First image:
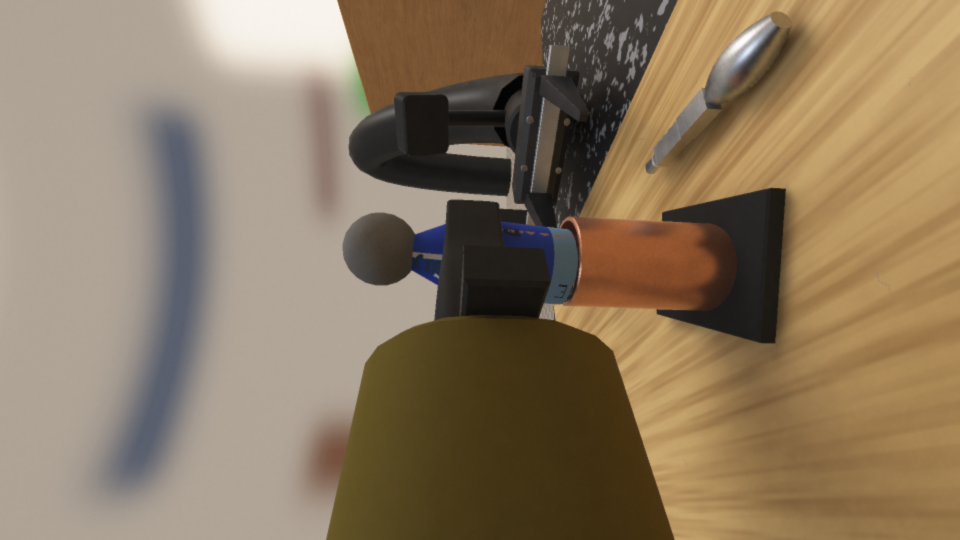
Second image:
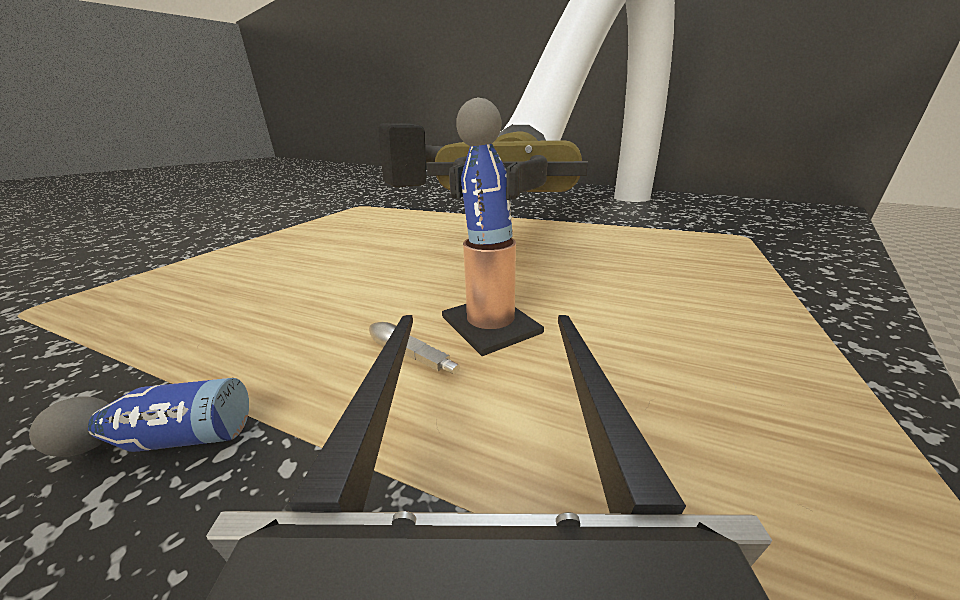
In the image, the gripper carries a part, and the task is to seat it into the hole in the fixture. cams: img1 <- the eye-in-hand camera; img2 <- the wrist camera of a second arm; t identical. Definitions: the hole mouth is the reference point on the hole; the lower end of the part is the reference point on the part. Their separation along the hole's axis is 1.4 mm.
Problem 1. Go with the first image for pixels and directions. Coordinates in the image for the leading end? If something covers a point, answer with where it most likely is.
(562, 267)
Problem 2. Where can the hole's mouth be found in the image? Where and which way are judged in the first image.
(565, 261)
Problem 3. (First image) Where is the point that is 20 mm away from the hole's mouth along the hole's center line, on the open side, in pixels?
(509, 258)
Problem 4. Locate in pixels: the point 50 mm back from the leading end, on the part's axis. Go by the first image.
(418, 252)
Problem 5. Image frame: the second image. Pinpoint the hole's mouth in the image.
(489, 241)
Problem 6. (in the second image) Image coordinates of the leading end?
(490, 238)
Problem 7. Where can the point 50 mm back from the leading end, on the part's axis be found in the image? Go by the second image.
(481, 148)
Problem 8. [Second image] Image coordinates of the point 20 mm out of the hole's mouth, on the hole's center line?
(488, 208)
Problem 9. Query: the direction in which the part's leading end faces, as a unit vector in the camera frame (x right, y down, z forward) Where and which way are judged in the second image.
[0.12, 0.90, 0.42]
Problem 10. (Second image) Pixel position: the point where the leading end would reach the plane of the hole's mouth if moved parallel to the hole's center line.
(490, 240)
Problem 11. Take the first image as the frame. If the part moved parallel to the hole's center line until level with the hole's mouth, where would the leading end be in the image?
(566, 267)
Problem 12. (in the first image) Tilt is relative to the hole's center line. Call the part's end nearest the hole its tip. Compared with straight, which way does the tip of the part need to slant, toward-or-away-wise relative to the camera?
Toward the camera
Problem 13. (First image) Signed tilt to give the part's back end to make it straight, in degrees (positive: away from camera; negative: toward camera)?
+4°
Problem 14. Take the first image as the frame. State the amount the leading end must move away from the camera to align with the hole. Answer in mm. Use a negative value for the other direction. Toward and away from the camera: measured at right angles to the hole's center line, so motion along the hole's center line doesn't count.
2
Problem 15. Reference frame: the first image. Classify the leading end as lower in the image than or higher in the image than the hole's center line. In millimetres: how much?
lower, 2 mm
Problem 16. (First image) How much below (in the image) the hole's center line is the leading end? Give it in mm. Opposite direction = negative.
2
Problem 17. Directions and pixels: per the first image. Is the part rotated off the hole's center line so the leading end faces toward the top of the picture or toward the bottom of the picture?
down
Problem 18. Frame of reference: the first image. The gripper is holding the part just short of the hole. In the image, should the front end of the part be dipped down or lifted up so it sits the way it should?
up
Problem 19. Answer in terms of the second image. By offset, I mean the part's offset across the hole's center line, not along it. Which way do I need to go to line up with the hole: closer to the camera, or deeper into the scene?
Closer to the camera.
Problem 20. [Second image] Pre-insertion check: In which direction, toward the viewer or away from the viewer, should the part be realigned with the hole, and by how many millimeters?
Toward the viewer, 3 mm
